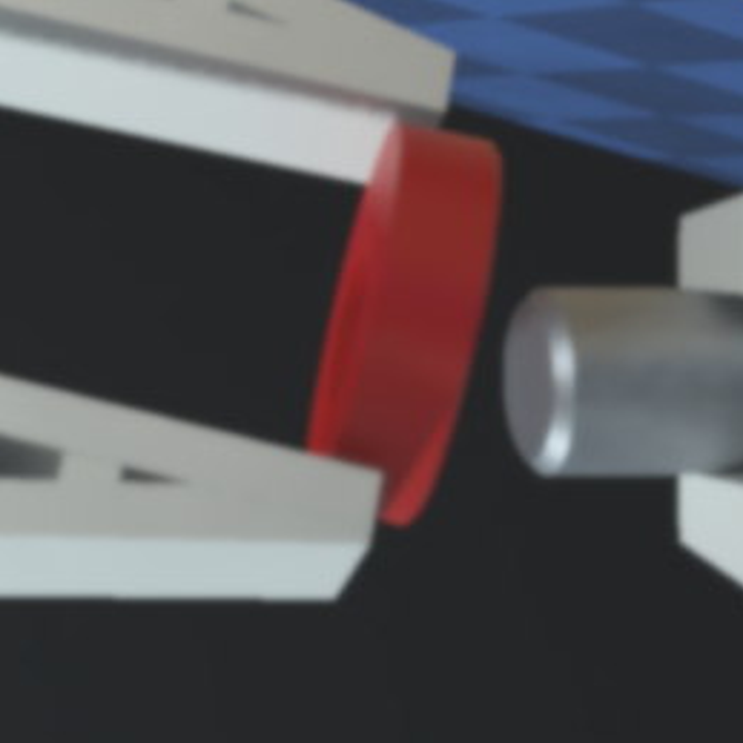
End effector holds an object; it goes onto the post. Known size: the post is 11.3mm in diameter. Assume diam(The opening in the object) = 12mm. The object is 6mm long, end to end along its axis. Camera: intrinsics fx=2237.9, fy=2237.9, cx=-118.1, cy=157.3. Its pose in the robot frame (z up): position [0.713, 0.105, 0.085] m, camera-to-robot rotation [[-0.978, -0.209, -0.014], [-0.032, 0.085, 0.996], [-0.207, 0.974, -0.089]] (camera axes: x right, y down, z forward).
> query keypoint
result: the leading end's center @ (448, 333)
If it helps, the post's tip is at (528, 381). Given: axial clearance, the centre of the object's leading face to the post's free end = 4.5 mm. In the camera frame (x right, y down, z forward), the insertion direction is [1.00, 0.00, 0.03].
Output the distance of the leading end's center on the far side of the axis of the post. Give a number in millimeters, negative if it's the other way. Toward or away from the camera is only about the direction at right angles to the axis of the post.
1
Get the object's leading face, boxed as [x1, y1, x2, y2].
[399, 144, 502, 525]
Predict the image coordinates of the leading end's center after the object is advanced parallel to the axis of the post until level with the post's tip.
(522, 333)
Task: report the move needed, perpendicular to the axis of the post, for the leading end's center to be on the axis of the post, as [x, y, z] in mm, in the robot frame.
[-0.6, -1.0, 2.8]
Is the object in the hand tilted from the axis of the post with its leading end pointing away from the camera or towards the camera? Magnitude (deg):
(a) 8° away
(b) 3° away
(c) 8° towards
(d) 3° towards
c
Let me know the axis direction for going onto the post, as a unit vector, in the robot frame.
[-0.98, 0.00, -0.21]
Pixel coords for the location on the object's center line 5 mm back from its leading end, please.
(367, 314)
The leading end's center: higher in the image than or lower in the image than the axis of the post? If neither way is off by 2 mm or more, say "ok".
higher
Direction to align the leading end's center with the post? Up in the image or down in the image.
down
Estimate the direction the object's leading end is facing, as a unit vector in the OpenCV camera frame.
[0.97, 0.23, -0.12]
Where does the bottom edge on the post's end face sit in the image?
(530, 460)
